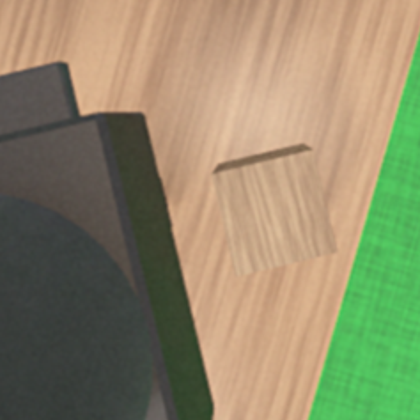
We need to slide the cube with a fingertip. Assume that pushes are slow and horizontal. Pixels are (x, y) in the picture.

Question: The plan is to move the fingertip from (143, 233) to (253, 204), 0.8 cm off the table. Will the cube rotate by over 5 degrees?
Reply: No.

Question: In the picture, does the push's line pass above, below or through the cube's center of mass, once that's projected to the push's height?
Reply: Through it

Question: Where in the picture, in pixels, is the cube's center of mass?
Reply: (272, 203)

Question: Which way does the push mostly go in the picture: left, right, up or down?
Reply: right
